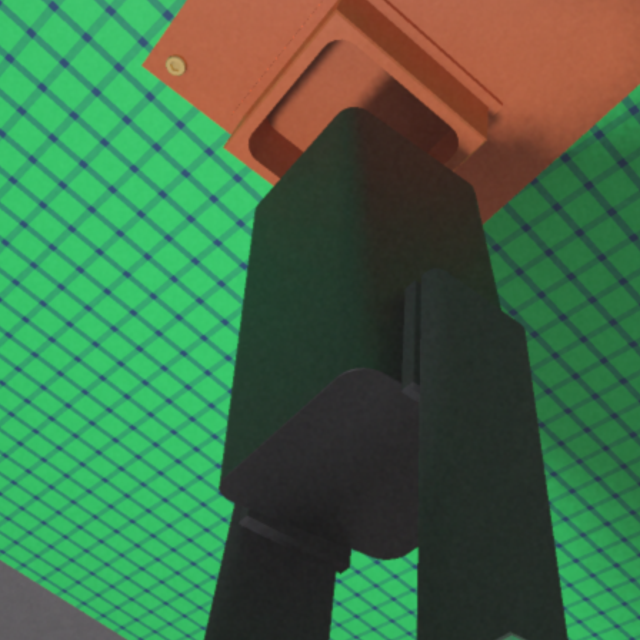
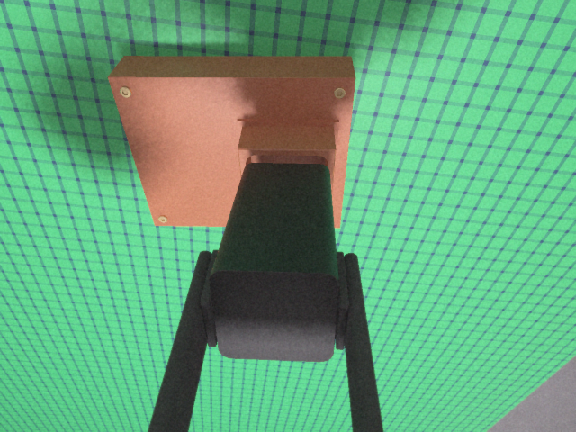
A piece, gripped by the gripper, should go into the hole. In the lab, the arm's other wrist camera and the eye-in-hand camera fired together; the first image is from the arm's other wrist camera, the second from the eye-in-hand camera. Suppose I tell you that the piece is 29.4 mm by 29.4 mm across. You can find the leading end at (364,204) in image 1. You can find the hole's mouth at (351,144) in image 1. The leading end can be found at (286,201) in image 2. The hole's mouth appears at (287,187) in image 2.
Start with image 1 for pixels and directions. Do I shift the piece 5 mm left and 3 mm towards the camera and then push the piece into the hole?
Not yet. Swing the piece's tail end 11 degrees left and 3 degrees towards the camera, pivoting on its leading end. Then make that move, and push it straight in.
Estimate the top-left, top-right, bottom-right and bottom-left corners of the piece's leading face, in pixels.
(350,98), (483,192), (376,292), (246,216)
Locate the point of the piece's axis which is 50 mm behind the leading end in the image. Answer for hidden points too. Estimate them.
(374,432)
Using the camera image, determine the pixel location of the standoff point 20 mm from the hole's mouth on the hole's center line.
(333,195)
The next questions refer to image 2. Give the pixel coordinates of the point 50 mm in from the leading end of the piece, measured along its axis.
(276,299)
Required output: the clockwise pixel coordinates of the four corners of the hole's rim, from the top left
(244,155), (328,155), (324,217), (250,216)
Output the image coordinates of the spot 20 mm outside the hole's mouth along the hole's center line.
(285,223)
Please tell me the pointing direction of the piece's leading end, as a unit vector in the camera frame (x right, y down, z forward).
[0.05, -0.53, 0.85]
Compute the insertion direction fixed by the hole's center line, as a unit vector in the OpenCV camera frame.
[0.03, -0.68, 0.73]
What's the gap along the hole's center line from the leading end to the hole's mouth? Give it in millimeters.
15 mm
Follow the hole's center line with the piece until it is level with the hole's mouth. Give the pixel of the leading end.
(288,175)
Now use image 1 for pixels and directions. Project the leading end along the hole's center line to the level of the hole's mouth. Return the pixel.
(375,166)
